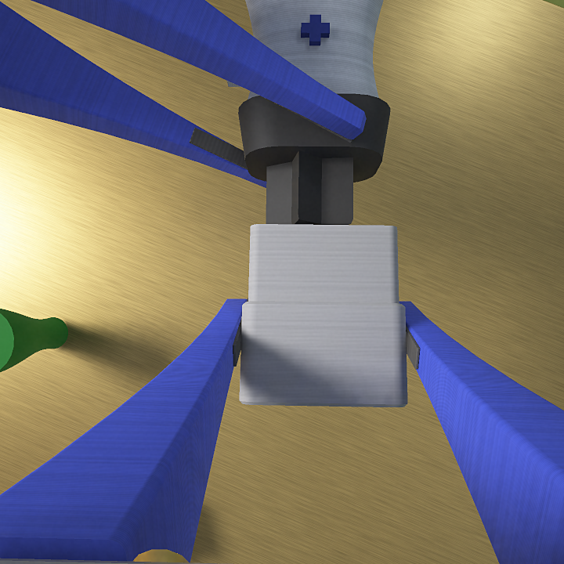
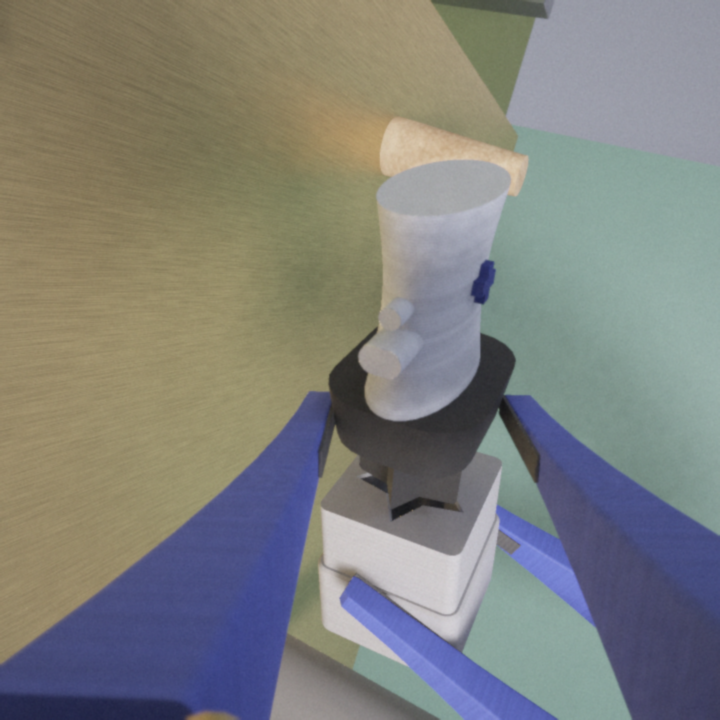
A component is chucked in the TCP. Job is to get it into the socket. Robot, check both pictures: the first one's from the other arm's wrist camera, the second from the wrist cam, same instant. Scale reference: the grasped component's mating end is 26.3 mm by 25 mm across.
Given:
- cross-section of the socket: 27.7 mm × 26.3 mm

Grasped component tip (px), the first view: (312, 229)
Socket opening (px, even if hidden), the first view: (320, 242)
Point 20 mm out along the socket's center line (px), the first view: (320, 178)
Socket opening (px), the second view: (415, 482)
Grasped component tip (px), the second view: (412, 476)
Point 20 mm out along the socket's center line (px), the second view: (418, 419)
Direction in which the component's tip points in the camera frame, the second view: [-0.05, 0.85, 0.53]
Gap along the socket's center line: 4.0 mm
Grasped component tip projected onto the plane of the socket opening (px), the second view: (411, 488)
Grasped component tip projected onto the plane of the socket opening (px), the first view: (312, 242)
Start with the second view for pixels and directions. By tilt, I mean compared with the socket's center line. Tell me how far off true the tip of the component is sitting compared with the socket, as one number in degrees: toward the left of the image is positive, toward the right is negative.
3.2°
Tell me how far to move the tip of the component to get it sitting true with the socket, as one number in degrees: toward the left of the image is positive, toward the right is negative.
-3.2°
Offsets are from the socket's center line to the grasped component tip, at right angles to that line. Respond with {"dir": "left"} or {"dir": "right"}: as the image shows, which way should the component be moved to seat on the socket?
{"dir": "right"}
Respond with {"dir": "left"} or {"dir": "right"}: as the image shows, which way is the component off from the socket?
{"dir": "left"}
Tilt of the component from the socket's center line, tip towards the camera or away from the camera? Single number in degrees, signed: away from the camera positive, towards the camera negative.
1.2
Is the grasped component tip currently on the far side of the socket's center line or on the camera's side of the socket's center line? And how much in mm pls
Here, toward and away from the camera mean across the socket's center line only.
Camera's side, 2.3 mm
